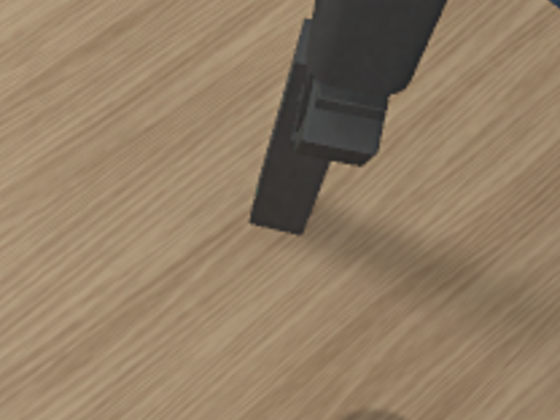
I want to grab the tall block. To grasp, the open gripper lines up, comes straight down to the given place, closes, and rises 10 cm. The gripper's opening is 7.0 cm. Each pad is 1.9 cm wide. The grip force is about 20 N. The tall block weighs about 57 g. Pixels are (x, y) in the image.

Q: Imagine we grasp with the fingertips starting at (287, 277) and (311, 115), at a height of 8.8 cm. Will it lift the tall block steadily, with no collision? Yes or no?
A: No
